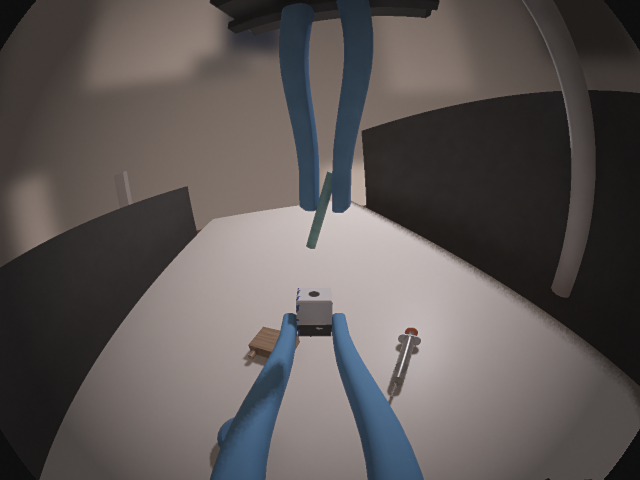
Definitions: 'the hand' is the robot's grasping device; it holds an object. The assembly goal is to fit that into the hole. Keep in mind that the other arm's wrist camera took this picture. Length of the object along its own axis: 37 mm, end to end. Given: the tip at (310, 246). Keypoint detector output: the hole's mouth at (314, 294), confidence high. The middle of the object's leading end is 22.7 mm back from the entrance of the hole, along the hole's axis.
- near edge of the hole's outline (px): (314, 297)
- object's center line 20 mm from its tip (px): (321, 208)
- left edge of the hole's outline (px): (308, 294)
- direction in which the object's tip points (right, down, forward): [-0.27, 0.89, 0.37]
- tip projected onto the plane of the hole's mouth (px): (311, 288)
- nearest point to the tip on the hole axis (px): (313, 251)
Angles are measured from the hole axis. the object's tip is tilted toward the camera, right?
no
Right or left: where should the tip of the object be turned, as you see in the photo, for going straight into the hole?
right
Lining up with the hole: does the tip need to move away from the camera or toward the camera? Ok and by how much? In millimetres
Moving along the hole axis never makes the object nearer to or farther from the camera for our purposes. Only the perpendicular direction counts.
toward, 6.2 mm
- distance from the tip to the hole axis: 6.4 mm
